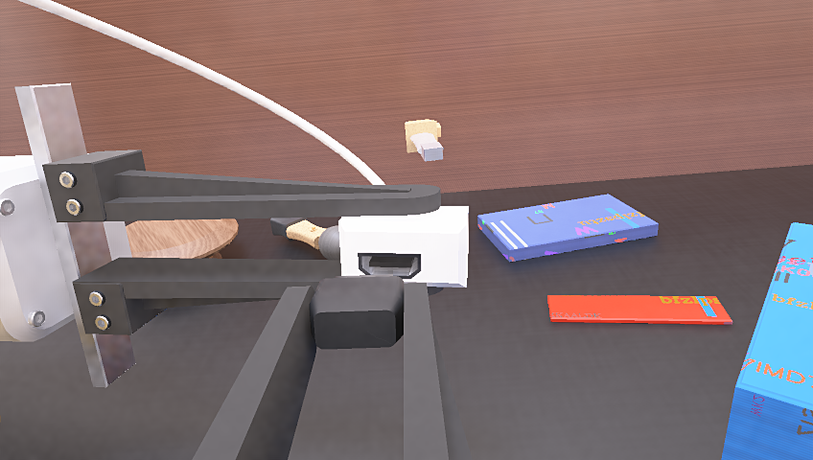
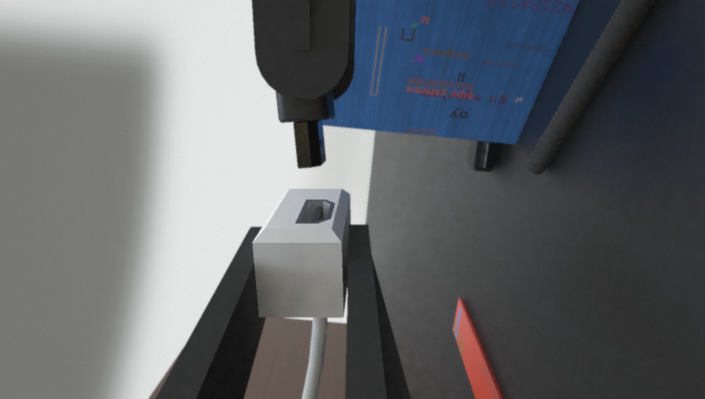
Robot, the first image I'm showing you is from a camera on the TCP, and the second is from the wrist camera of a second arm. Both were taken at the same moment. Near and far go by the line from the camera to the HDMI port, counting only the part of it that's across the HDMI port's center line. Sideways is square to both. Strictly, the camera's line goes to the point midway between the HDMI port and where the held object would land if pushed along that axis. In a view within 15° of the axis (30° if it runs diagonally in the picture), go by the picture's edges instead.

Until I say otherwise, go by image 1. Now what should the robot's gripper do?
Swing the held HDMI connector's rear end 5° left and 7° to the far side, pivoting on its tip. Move the held HDMI connector 4 mm right and 2 mm to the near side. Then push it straight in.
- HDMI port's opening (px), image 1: [389, 266]
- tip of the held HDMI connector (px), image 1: [364, 283]
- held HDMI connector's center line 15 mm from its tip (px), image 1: [360, 306]
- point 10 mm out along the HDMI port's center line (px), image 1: [383, 280]
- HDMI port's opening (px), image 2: [317, 210]
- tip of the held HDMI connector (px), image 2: [313, 164]
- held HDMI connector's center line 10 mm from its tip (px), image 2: [308, 115]
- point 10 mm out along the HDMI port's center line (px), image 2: [315, 167]
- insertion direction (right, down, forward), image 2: [0.02, 0.96, 0.30]
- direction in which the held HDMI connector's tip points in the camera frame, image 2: [0.08, 0.98, 0.16]
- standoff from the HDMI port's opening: 12 mm
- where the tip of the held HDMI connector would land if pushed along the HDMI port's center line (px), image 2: [315, 217]
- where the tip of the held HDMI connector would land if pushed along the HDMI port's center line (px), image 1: [373, 266]
